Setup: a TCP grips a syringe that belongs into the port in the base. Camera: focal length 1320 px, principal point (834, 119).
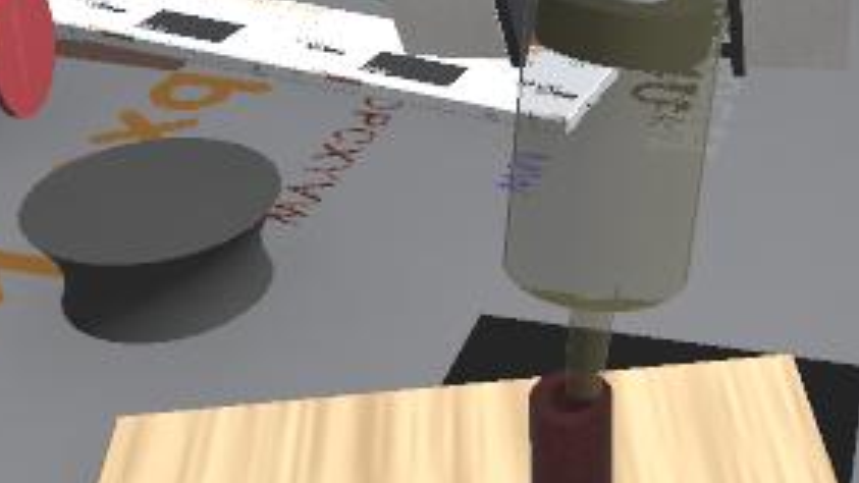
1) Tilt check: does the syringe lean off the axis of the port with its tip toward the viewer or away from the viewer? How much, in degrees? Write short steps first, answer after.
Tip at (582, 389)
30 mm back along its center line: (608, 168)
If it were straight, that would be at (582, 183)
The difference has a component of 18.8 px away from the viewer
At about 4.56 px/mm, that's 18.8 / 4.56 = 4.1 mm
Its rear end leans asin(4.1 / 30) = 8° that way, so its tip points toward the viewer
Answer: 8° toward
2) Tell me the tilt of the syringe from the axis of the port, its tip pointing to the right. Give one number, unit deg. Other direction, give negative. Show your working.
Tip at (582, 389)
30 mm back along its center line: (608, 168)
If it were straight, that would be at (582, 183)
The difference has a component of 26.5 px to the right
At about 8.85 px/mm, that's 26.5 / 8.85 = 3.0 mm
Its rear end leans asin(3.0 / 30) = 6° that way, so its tip points to the left
Answer: -6
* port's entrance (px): (571, 396)
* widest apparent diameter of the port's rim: 48 px
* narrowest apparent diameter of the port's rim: 31 px
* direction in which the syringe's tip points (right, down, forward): [-0.16, 0.93, 0.33]
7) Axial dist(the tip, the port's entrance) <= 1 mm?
yes
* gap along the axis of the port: 0.5 mm
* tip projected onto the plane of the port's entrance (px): (582, 392)
